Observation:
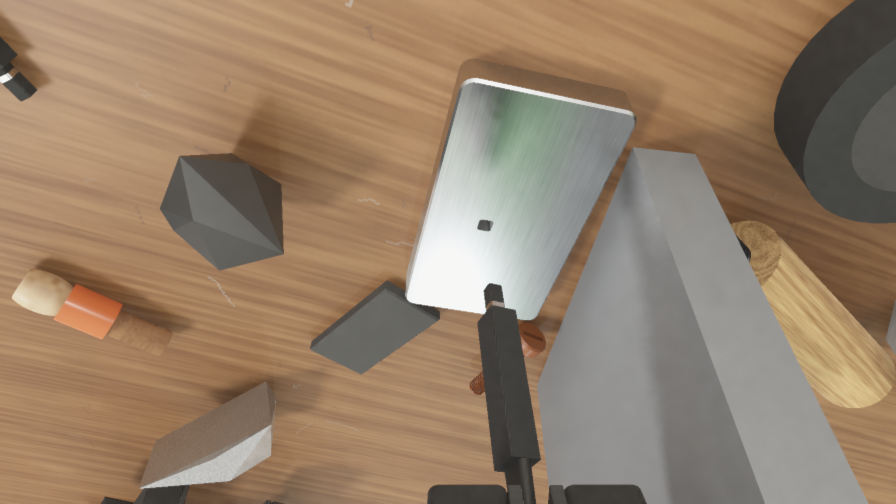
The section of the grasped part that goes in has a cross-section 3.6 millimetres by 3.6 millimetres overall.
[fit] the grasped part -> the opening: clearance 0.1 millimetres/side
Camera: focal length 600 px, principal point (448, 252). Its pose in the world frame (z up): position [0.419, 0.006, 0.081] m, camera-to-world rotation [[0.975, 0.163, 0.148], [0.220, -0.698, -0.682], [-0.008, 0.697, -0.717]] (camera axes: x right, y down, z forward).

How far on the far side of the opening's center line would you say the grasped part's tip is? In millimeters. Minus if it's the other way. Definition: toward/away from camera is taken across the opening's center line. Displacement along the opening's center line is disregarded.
-3
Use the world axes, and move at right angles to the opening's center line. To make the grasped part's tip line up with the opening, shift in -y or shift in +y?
-y
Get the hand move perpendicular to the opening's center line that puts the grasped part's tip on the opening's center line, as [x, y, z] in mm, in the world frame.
[0.0, -3.0, 0.0]
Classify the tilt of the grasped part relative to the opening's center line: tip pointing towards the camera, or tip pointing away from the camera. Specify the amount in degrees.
6° towards
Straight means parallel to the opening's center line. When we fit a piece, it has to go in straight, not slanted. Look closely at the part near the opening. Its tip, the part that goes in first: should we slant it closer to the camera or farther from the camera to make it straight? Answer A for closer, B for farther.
B
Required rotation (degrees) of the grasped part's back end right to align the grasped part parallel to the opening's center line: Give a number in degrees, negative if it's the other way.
-4
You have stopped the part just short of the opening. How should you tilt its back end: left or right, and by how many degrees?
Left, 4°
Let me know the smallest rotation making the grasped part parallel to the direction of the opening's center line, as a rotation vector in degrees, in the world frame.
[-4, -5, 0]
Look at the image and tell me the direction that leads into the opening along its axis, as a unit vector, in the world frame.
[0.00, 0.00, -1.00]
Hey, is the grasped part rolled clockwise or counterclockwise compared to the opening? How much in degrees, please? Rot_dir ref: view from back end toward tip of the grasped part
10° clockwise
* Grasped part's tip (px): (492, 288)
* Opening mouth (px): (485, 225)
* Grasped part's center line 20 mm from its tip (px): (503, 365)
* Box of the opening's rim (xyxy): [476, 218, 494, 232]
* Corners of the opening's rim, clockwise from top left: (479, 218), (494, 221), (490, 232), (476, 229)
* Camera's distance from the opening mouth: 15.8 cm
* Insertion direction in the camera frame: [0.01, -0.70, 0.72]
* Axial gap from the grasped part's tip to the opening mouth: 25 mm
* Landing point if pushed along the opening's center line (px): (488, 216)
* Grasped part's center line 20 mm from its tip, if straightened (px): (496, 360)
